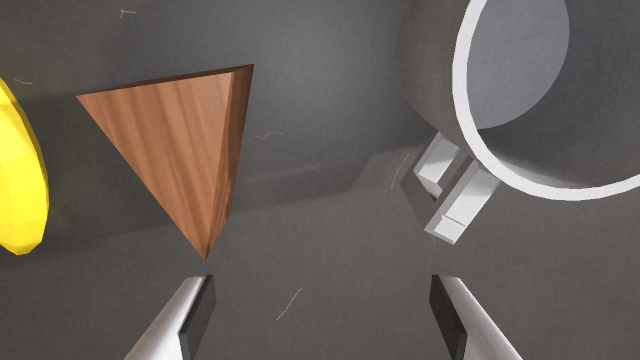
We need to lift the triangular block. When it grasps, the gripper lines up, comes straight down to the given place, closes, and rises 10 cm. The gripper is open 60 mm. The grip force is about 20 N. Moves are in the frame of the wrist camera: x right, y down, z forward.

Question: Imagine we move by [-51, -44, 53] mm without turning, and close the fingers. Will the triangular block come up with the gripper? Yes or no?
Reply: Yes

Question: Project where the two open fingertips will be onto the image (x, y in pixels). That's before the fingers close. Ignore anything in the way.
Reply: [129, 148] and [271, 147]

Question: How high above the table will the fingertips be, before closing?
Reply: 20 mm

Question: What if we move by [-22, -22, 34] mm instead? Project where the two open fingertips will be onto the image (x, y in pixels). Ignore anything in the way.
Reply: [181, 201] and [343, 201]

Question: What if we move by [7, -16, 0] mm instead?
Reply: [240, 229] and [455, 229]

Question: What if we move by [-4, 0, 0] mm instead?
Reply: [201, 287] and [415, 287]

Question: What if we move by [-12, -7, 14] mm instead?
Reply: [189, 253] and [378, 253]
